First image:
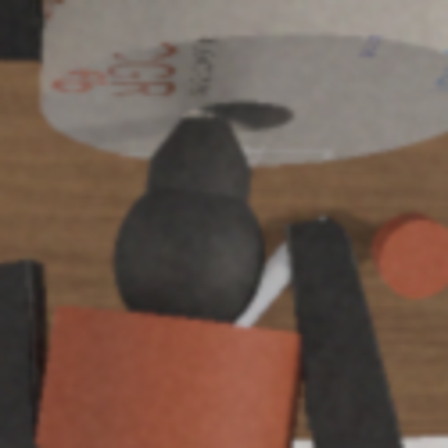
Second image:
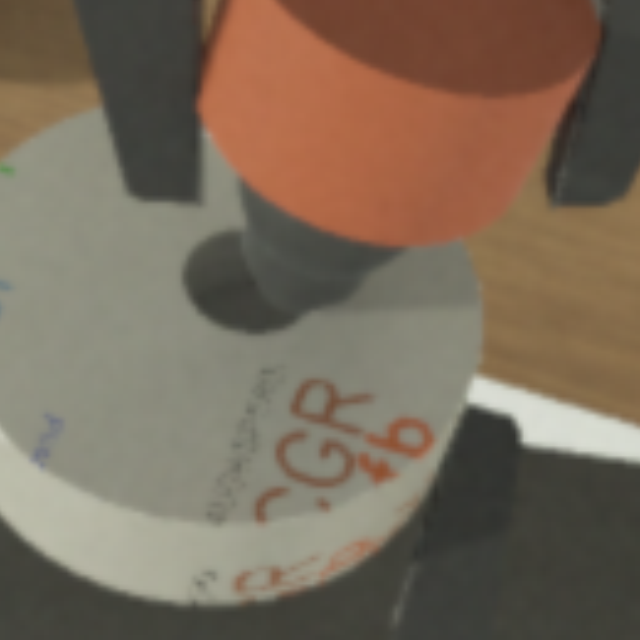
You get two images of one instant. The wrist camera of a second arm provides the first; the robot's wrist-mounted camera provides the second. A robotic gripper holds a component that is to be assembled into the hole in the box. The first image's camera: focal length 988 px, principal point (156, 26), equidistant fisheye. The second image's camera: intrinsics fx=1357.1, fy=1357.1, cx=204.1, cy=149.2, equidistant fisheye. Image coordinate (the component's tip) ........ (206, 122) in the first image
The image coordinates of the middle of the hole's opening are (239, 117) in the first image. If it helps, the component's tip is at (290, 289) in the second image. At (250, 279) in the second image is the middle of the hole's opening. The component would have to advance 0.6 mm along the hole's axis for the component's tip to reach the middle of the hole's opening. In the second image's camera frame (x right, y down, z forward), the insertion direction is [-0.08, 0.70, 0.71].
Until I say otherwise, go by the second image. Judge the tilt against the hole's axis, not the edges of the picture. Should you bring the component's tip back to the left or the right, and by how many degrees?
The right, 8°

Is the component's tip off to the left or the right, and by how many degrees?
The left, 8°

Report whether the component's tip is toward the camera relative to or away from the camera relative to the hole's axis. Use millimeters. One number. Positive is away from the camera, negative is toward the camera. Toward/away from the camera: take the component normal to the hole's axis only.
-0.7

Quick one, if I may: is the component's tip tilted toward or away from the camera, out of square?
Toward

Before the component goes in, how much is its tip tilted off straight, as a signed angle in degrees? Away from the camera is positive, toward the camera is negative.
-2°

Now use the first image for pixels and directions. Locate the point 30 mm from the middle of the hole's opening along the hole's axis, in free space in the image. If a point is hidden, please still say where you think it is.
(244, 365)

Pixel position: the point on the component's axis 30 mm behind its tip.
(175, 369)

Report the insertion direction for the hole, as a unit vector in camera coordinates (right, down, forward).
[0.00, -0.93, 0.37]

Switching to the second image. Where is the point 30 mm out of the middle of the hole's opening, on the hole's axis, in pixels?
(288, 50)

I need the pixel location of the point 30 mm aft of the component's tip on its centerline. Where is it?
(384, 64)

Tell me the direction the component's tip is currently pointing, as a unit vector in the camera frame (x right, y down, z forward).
[-0.22, 0.68, 0.70]

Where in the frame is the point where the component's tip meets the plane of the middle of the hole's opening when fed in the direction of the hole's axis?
(289, 292)

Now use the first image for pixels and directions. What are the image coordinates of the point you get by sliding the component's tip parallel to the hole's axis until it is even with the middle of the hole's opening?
(205, 117)

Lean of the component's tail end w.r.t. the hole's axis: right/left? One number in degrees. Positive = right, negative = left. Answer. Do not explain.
-8
